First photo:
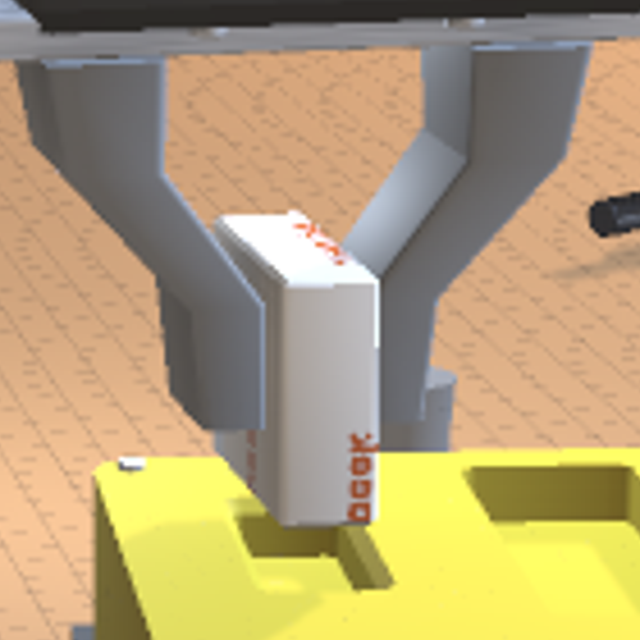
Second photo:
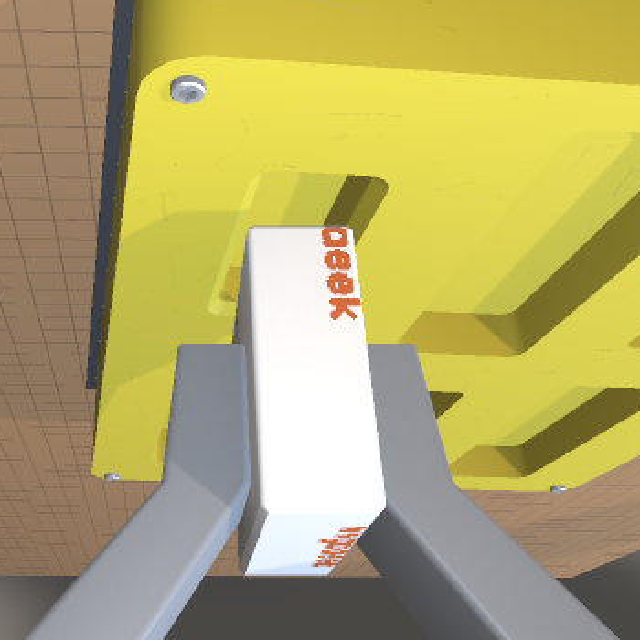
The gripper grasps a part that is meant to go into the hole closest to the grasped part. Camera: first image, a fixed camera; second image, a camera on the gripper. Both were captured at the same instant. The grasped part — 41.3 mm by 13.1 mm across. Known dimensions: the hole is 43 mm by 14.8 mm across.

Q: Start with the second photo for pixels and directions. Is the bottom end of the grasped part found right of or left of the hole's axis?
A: Left

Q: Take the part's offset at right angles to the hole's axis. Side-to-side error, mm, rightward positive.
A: -0.9 mm
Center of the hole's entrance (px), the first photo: (304, 542)

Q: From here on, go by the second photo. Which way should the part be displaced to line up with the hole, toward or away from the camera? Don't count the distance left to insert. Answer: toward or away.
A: away

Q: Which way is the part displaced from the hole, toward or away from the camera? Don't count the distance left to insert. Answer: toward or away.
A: toward

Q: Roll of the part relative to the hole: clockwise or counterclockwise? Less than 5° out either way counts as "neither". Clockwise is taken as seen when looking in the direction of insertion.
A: Counterclockwise

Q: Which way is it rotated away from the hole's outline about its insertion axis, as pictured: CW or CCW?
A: CCW
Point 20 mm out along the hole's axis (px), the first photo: (306, 399)
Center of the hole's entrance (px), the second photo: (287, 255)
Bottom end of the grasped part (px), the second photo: (283, 292)
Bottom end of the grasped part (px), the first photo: (291, 487)
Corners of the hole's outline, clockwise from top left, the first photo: (231, 500), (336, 498), (382, 586), (270, 588)
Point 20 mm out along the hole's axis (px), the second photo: (297, 387)
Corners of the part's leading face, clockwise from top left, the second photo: (252, 225), (345, 225), (307, 344), (235, 344)
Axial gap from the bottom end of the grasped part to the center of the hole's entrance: 0.70 cm
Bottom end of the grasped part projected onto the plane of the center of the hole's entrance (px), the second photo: (280, 247)
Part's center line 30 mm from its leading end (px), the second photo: (299, 516)
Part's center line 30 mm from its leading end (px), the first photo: (293, 272)
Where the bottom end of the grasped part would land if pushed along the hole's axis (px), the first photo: (291, 537)
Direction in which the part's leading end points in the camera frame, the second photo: [0.00, -0.83, 0.56]
